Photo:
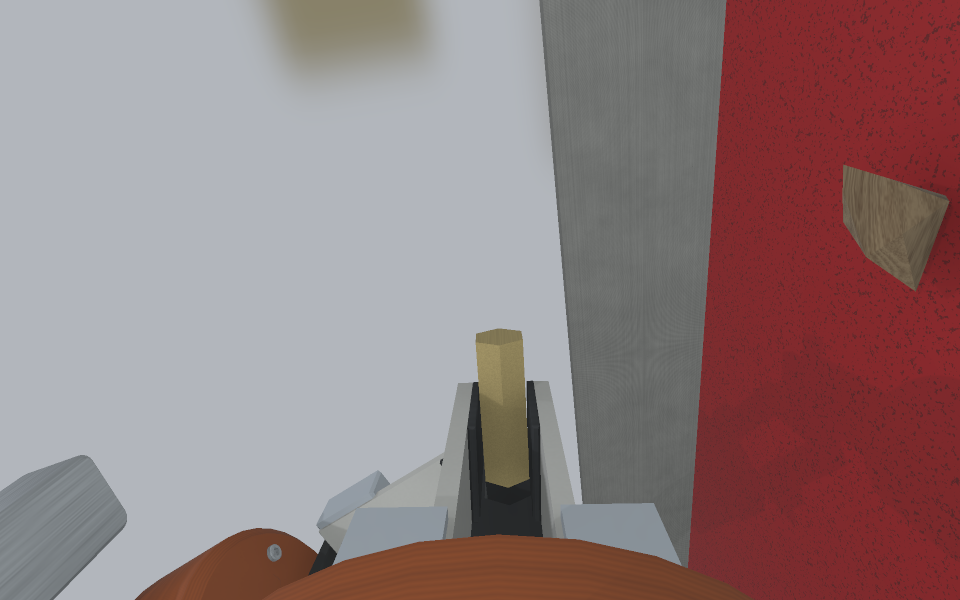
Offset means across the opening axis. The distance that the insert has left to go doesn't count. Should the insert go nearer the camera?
No
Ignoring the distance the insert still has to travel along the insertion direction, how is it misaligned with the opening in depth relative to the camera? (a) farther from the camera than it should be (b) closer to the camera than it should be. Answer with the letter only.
b
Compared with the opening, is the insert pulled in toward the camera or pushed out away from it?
Pulled in
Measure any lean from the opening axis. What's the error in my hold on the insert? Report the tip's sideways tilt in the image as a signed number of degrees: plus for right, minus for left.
-3°
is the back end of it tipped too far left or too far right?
right
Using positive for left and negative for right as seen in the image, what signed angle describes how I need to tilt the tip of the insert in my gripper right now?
-3°
